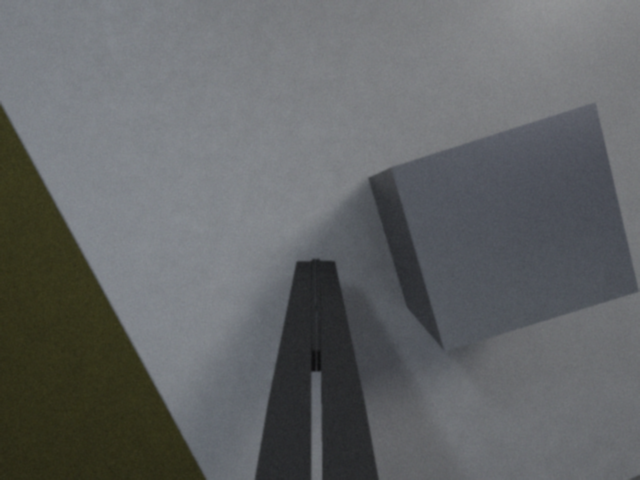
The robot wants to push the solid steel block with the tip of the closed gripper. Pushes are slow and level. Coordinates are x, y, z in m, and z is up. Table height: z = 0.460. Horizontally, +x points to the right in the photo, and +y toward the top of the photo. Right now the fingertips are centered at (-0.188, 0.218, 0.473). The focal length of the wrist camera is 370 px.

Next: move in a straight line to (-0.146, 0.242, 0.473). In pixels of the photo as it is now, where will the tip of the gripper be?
(413, 216)

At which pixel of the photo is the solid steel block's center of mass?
(482, 225)

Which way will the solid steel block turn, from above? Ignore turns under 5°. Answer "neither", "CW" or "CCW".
CW

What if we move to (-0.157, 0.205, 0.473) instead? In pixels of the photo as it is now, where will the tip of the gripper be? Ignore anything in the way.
(387, 300)

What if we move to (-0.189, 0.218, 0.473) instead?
(313, 270)

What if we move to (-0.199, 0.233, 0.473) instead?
(291, 237)

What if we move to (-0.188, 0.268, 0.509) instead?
(315, 140)

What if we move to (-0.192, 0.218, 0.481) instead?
(307, 274)
